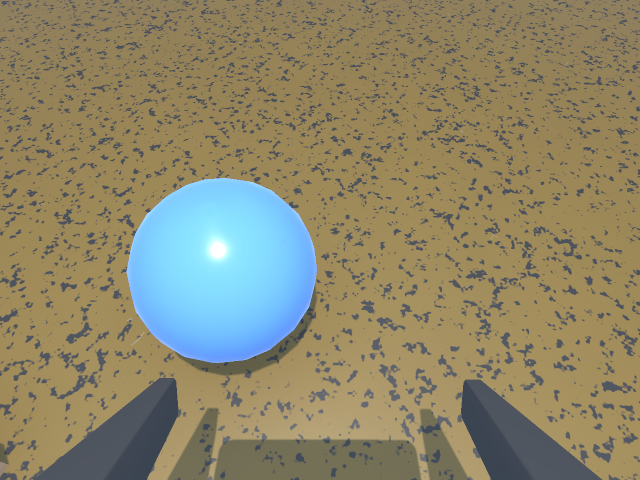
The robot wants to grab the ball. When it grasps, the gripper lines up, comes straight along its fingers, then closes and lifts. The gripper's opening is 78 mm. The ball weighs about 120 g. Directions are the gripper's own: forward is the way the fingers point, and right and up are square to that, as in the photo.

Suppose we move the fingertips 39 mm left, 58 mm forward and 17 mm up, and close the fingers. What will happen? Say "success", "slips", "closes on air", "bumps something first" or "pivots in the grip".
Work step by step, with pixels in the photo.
Open fingertips: (125, 272) and (321, 273)
Their height above the table: 40 mm
Way in: clear.
The fingers overlap it by 32 mm from their tips.
Width at the pads: 72 mm
Once gripped, the pads press on it about 10° from head-on.
Weight: about 120 g
Center of mass: (226, 269)
The pads can hold that.
Answer: success

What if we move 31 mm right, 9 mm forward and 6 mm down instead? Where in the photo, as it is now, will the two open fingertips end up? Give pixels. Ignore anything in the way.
(293, 396) and (556, 397)

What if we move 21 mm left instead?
(99, 394) and (384, 396)

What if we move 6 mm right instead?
(197, 395) and (482, 397)

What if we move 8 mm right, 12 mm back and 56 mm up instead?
(177, 196) and (538, 198)

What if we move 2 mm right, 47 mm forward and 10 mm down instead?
(224, 349) and (426, 350)

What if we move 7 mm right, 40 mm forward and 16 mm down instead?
(233, 373) and (442, 374)

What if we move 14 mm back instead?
(158, 428) and (480, 430)
